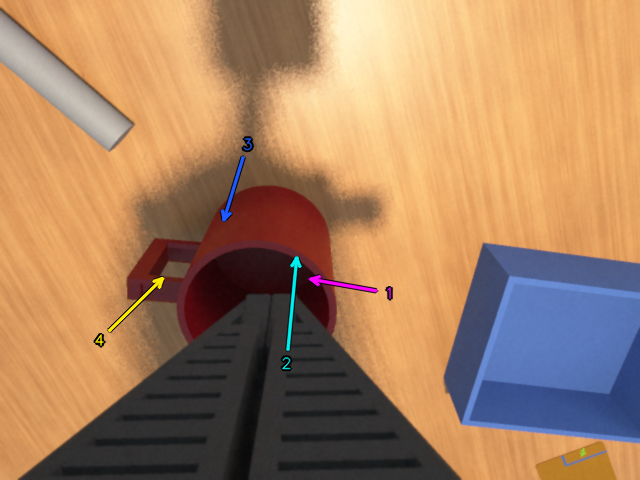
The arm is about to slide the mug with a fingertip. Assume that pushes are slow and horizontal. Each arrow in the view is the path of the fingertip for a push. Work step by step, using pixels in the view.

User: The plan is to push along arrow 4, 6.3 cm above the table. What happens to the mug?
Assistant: Center of mass: (254, 268)
Path: (109, 330) to (162, 278)
Looking along the push, its line passes 3.6 cm left of the center of mass.
Pushing on the left turns it clockwise.
Answer: It slides, and turns clockwise by about 20° (seen from above).
